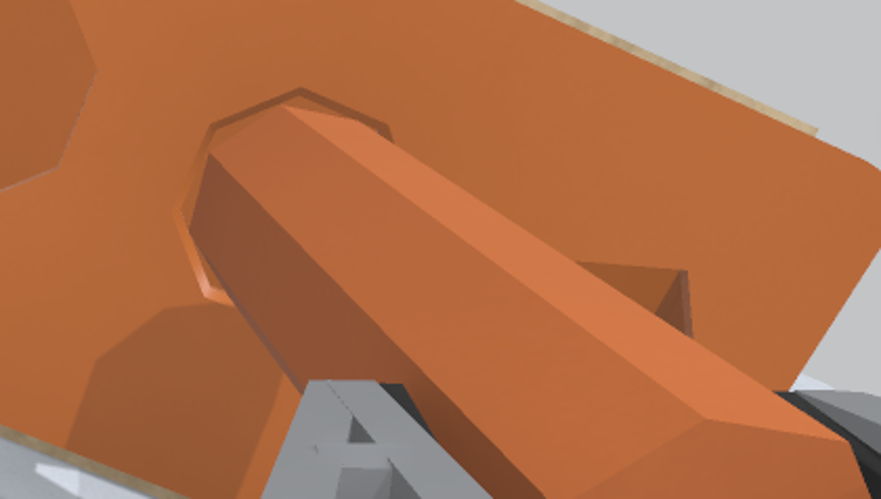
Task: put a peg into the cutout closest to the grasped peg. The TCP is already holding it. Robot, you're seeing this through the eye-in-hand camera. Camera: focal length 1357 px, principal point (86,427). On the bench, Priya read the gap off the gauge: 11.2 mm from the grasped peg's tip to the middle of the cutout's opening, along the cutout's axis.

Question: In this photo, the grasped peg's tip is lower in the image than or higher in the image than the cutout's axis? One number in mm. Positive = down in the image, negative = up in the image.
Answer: -2.7
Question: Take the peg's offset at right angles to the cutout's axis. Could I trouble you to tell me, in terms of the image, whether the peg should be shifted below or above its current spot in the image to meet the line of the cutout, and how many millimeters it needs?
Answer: Below, 2.7 mm
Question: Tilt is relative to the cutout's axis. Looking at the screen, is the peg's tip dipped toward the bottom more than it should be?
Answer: No
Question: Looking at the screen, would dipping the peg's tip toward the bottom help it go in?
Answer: Yes
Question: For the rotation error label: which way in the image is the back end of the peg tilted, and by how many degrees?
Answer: Right, 9.2°
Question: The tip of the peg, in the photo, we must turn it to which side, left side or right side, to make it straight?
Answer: right
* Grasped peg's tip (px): (291,209)
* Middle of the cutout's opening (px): (293,212)
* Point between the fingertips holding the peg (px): (573,458)
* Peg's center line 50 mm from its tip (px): (499,409)
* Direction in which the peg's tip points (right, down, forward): [-0.15, -0.42, 0.90]
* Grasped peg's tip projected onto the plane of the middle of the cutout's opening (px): (278,188)
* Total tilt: 10.0°
